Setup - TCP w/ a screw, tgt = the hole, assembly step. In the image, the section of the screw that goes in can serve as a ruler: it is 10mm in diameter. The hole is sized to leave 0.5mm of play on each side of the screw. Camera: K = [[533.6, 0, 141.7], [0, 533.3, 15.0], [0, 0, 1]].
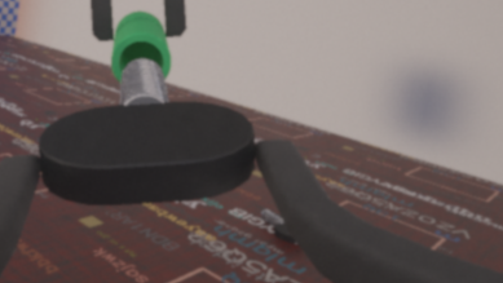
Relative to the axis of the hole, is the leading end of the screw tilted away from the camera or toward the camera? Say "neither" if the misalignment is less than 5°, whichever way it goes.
neither
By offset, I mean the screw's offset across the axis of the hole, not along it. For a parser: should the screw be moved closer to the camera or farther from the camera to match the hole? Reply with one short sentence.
It should be moved closer to the camera.
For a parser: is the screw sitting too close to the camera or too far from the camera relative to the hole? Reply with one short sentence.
It is too far from the camera.
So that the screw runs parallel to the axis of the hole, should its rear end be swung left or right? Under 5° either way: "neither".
neither
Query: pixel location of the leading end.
(142, 78)
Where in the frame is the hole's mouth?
(141, 62)
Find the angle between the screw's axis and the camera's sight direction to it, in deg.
17.9°
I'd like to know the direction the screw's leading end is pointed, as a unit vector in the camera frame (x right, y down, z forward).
[-0.02, -0.19, 0.98]
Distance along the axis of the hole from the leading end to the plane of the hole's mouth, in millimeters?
9.7 mm
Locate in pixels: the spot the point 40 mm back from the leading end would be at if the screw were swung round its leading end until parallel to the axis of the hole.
(147, 157)
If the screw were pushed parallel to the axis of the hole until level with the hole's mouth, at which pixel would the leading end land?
(141, 66)
